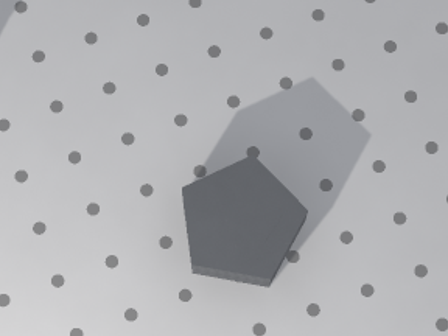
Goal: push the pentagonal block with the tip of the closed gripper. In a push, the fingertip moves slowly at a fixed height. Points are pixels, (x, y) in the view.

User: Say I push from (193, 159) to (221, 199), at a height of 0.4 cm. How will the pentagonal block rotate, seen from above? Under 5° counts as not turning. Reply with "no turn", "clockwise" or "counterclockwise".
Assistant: no turn

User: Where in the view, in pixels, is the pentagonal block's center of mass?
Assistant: (240, 223)
